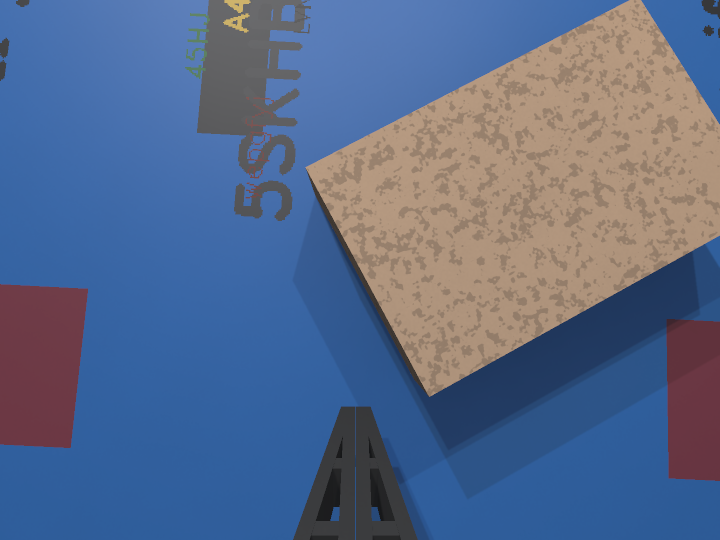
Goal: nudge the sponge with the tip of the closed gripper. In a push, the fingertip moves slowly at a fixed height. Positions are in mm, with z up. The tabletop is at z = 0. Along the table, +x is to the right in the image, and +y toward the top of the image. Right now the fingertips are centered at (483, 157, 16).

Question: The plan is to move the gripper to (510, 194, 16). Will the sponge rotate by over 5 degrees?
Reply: No
